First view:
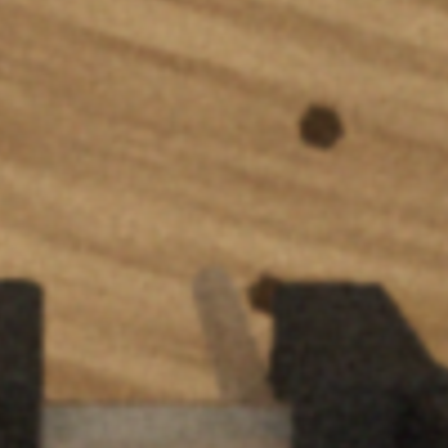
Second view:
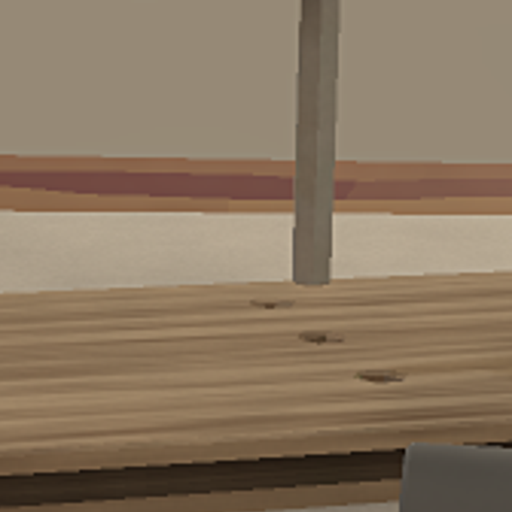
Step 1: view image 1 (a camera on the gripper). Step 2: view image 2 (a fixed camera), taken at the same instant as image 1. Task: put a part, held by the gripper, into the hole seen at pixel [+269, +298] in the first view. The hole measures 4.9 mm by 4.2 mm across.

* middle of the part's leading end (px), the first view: x=212, y=285
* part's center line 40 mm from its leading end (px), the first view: x=252, y=412
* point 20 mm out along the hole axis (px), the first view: x=292, y=352
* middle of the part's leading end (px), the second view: x=311, y=282
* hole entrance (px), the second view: x=380, y=376
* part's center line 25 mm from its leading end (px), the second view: x=318, y=35
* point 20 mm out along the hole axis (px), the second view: x=388, y=183
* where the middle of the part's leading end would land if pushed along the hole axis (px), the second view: x=308, y=375
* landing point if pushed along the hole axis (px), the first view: x=205, y=262

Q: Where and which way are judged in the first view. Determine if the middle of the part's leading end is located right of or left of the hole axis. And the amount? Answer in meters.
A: left, 0.0065 m

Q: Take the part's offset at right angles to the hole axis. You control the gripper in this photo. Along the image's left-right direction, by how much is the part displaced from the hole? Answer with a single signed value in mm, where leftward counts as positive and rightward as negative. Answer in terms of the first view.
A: +6.5 mm

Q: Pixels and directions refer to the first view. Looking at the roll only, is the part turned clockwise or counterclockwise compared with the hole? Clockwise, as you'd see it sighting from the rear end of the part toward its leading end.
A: counterclockwise

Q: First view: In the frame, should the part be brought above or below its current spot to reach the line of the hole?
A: Below

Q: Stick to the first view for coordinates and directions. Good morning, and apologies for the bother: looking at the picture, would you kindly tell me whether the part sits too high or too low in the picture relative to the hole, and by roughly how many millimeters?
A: Too high, by 3.7 mm

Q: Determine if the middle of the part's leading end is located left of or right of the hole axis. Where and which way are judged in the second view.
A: left

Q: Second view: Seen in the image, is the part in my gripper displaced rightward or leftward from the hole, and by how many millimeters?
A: Leftward, 7.4 mm
